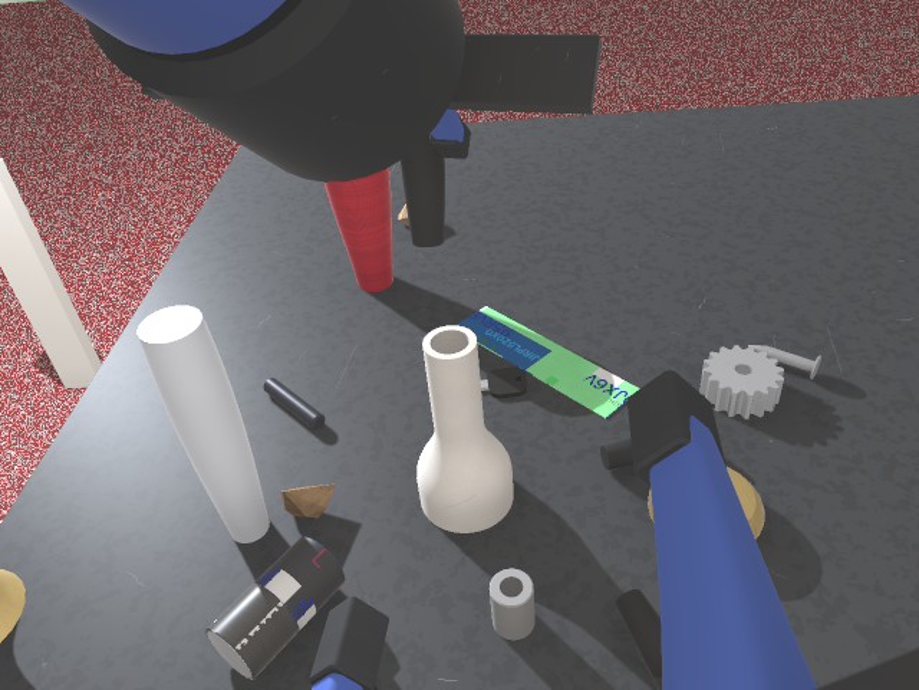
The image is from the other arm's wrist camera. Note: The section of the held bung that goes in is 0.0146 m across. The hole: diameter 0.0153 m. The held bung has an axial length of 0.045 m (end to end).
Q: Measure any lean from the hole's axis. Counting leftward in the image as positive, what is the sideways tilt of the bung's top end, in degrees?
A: -3°
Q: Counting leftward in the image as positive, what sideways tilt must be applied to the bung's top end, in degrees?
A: 3°
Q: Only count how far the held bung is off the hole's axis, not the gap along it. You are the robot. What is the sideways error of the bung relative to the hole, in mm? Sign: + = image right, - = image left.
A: -3.6 mm
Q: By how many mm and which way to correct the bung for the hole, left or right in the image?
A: 3.6 mm right
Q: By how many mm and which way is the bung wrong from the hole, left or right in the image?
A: 3.6 mm left
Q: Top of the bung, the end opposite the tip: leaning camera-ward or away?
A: Away
